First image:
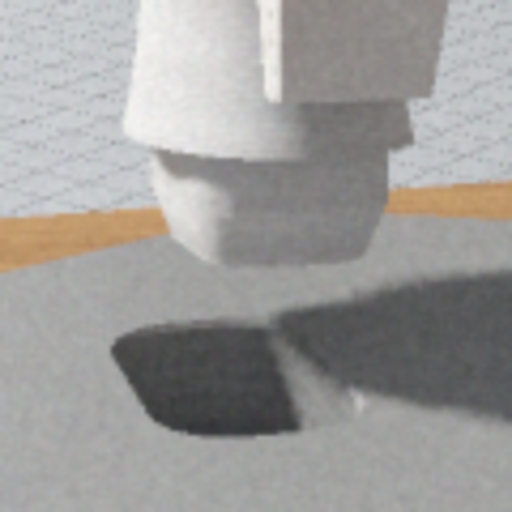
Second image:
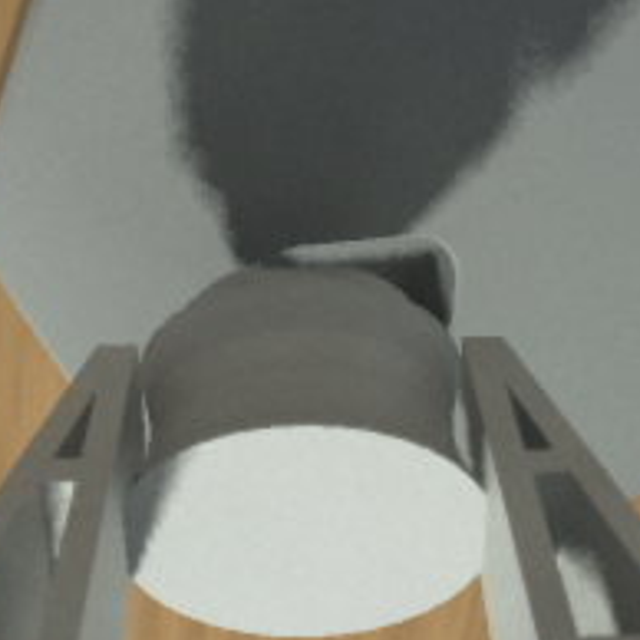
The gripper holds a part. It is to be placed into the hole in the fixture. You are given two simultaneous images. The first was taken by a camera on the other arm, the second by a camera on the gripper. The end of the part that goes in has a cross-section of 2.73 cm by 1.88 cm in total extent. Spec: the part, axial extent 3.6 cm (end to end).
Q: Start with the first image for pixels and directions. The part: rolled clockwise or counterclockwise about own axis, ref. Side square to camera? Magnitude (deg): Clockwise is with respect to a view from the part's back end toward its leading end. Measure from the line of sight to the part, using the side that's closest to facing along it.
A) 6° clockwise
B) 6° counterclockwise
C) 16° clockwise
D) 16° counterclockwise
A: D

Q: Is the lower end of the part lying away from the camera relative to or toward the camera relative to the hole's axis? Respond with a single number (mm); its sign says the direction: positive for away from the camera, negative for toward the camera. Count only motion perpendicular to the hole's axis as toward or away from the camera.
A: +9.6

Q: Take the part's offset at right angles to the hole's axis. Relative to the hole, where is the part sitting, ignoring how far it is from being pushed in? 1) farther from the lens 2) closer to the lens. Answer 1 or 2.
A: 1

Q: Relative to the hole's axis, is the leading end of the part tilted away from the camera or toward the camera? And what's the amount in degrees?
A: Toward, 9°

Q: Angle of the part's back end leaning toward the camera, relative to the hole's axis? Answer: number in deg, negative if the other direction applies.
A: -9

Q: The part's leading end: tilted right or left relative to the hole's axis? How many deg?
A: Right, 1°
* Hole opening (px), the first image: (234, 374)
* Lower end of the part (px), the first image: (266, 244)
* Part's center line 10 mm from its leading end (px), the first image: (266, 139)
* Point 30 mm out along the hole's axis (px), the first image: (238, 60)
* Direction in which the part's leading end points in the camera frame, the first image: [0.00, 0.96, 0.29]
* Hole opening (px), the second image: (351, 306)
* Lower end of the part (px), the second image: (298, 322)
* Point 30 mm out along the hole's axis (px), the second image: (405, 461)
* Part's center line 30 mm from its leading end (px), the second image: (302, 491)
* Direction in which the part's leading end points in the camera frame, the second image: [0.01, -0.45, 0.89]
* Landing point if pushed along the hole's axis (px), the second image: (286, 279)
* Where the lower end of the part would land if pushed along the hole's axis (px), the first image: (264, 337)

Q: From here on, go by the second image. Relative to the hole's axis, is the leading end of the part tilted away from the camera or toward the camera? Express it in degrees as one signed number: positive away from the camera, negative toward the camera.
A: +4

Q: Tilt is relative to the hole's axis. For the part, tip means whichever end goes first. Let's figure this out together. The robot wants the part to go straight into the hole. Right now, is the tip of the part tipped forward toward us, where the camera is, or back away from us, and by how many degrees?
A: Back away from us, 4 degrees.

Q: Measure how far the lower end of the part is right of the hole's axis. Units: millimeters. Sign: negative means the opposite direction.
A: -6.9
